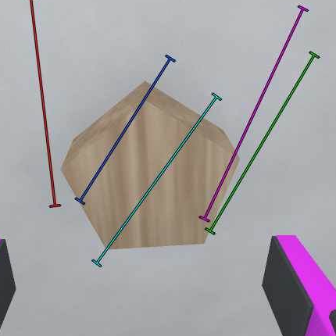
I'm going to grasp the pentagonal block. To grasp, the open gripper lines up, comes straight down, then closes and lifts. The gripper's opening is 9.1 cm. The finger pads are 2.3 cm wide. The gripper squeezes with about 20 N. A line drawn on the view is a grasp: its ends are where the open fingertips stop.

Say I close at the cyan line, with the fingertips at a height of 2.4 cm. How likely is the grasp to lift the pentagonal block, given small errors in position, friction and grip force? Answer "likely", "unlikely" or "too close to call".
likely
